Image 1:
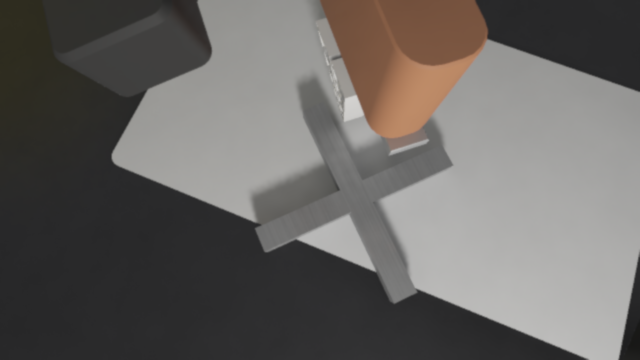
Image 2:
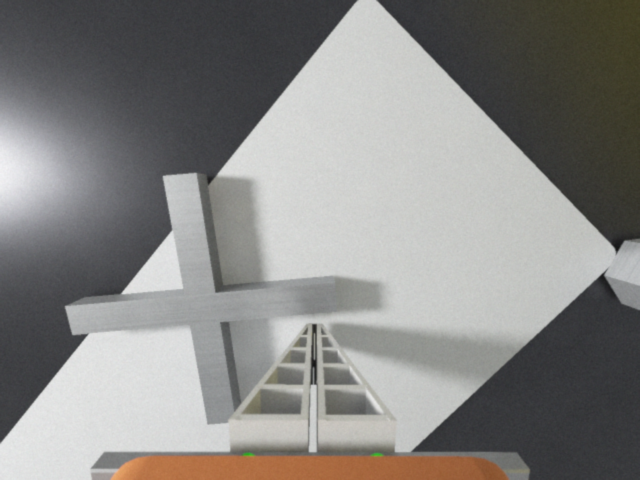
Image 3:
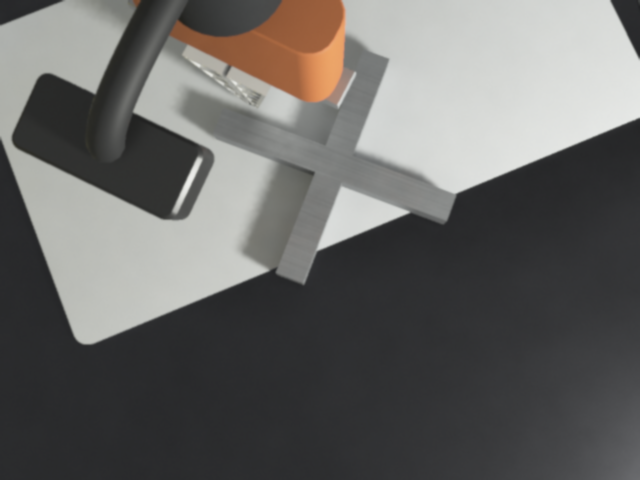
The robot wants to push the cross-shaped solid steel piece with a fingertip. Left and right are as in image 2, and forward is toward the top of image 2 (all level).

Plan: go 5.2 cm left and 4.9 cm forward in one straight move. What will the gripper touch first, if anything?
The cross-shaped solid steel piece
